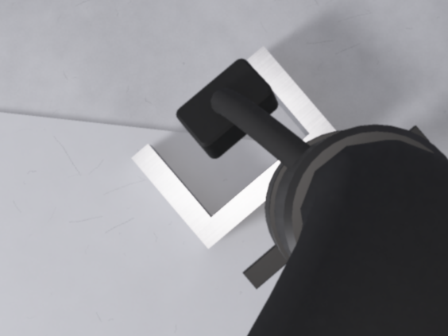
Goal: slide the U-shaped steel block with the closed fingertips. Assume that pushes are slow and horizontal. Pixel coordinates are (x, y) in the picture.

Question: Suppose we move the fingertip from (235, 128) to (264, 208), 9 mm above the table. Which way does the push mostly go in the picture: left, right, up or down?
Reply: down

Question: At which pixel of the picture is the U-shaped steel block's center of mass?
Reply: (246, 160)

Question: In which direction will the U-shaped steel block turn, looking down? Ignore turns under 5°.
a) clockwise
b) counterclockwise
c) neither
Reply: c
